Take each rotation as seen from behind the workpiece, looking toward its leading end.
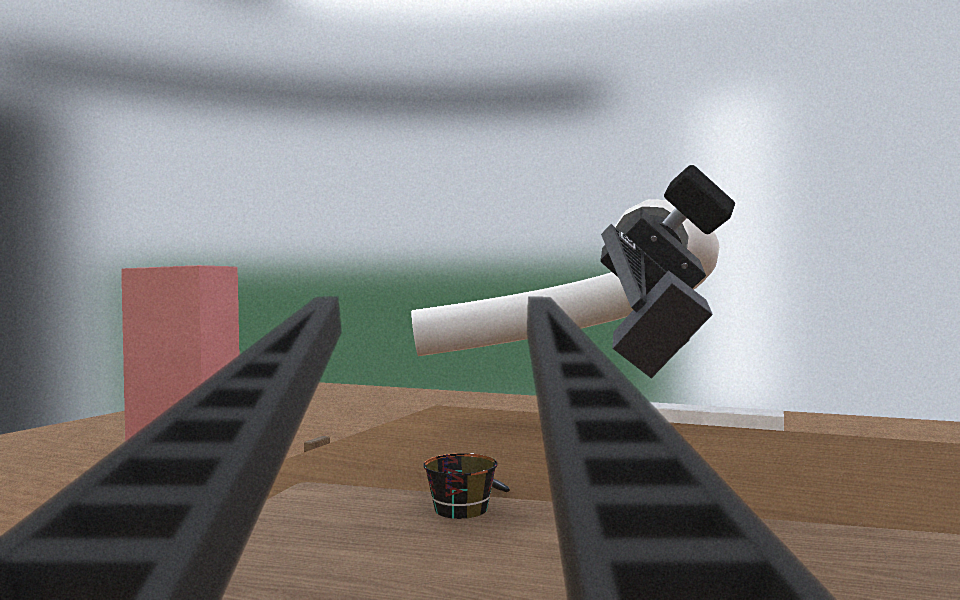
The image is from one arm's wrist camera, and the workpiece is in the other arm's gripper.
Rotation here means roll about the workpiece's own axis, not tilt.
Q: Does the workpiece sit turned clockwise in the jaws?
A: Yes
